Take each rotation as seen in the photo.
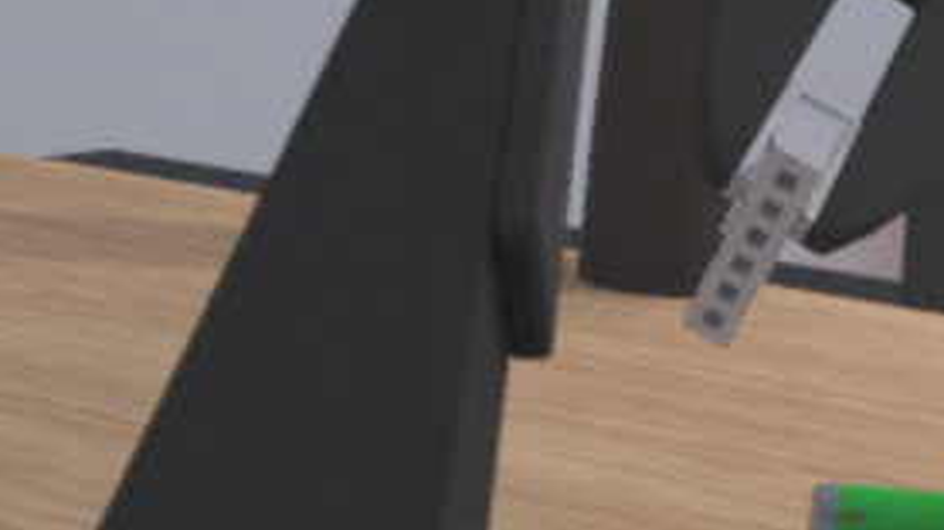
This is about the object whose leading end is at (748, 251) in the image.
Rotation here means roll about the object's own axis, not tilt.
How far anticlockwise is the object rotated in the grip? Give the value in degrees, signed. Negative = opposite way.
+5.2
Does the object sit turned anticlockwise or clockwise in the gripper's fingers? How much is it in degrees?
Anticlockwise, 5.2°
